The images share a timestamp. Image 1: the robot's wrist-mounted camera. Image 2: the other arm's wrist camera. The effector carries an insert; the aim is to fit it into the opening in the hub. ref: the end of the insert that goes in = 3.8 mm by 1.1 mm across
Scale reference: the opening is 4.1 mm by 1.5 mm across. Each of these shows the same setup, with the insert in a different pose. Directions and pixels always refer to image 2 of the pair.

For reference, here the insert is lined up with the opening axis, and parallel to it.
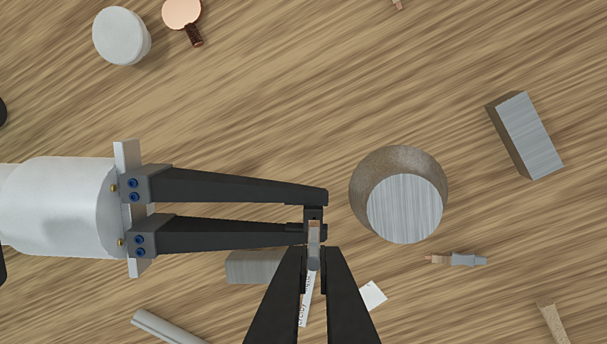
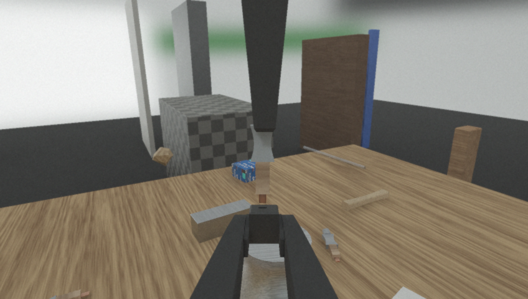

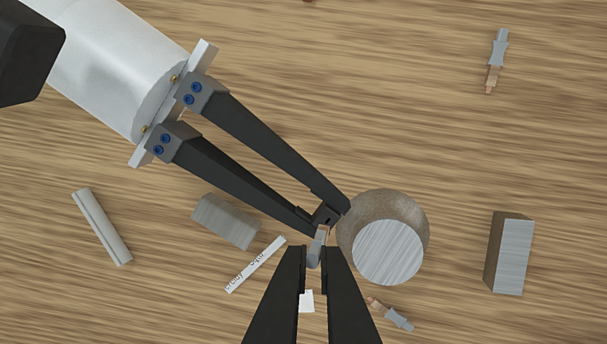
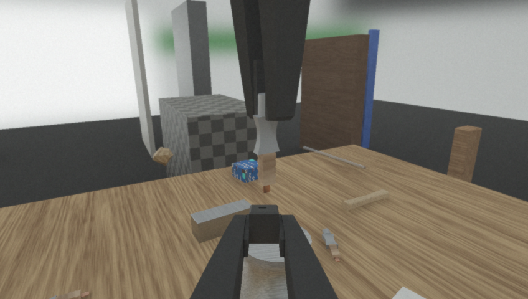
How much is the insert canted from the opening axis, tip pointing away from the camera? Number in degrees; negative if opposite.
9.7
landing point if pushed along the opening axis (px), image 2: [266, 208]

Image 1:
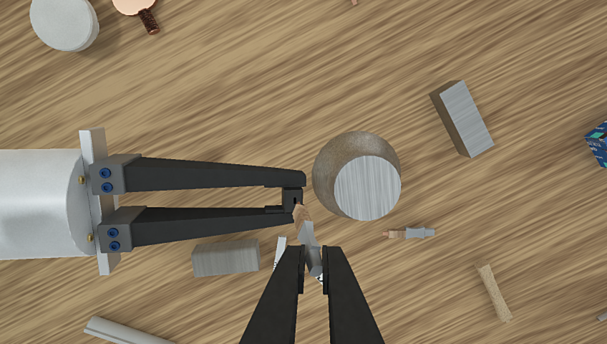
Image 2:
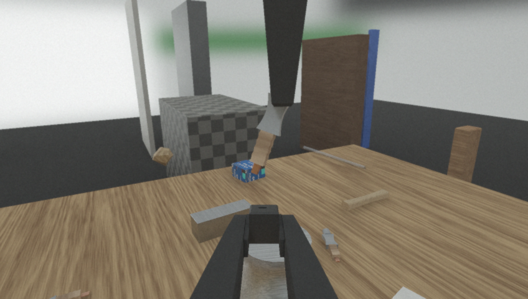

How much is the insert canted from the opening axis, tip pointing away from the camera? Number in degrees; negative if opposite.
-1.7
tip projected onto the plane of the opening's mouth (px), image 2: [254, 208]

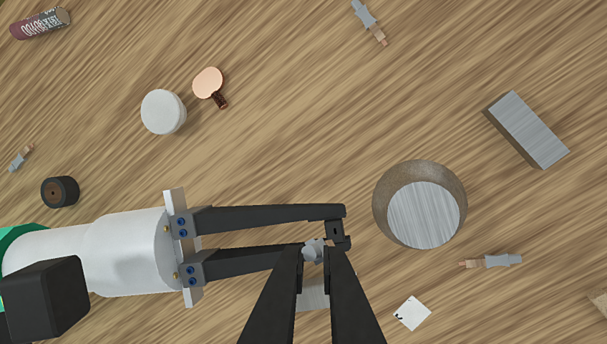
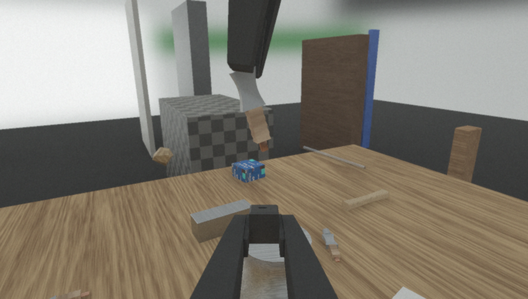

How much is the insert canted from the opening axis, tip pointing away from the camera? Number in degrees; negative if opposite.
7.2
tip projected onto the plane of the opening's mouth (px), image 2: [265, 208]

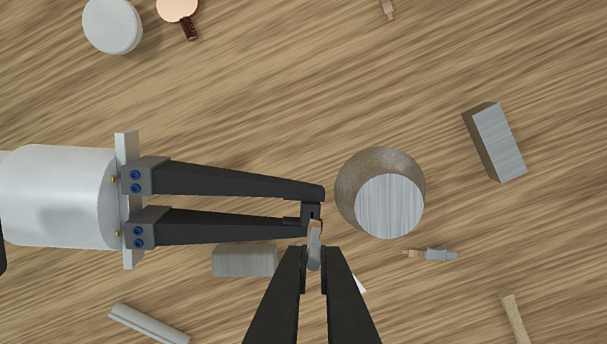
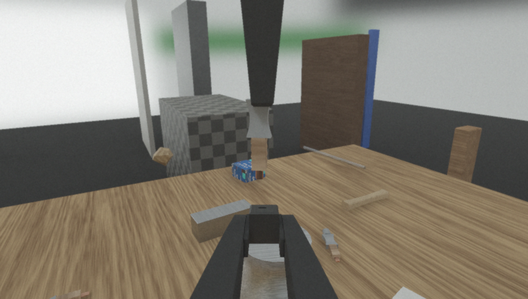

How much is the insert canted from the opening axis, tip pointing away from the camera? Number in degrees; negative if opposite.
5.4
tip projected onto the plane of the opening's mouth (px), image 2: [259, 207]

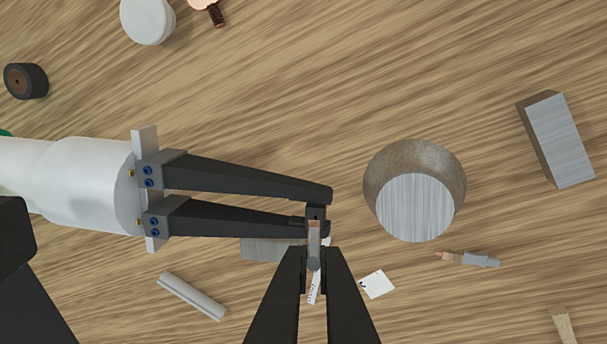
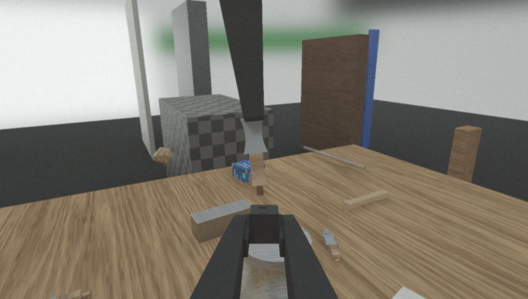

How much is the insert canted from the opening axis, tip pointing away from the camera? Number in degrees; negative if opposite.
-6.9
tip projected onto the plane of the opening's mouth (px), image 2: [260, 207]
